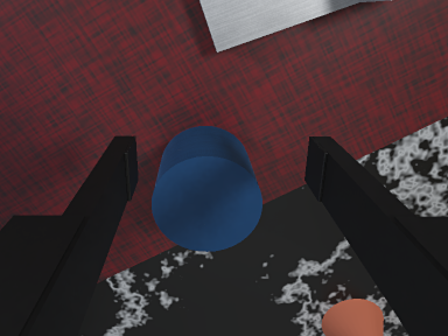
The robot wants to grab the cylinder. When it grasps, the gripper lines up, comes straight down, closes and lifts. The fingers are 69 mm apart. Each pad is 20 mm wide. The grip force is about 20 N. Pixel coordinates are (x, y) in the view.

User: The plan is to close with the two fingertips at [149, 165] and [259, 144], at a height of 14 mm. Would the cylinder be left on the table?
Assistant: No
